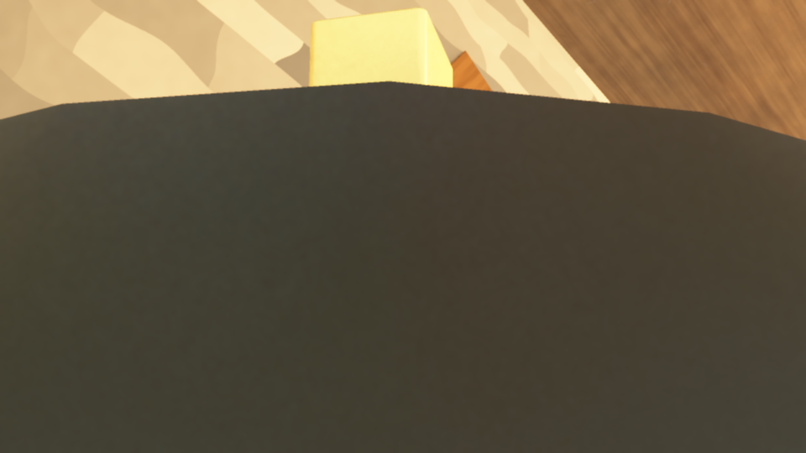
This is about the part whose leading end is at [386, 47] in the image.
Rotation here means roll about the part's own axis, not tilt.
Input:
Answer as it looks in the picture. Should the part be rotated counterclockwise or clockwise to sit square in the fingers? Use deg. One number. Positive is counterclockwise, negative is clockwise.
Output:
-16
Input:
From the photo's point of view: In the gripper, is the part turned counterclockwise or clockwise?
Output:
Counterclockwise
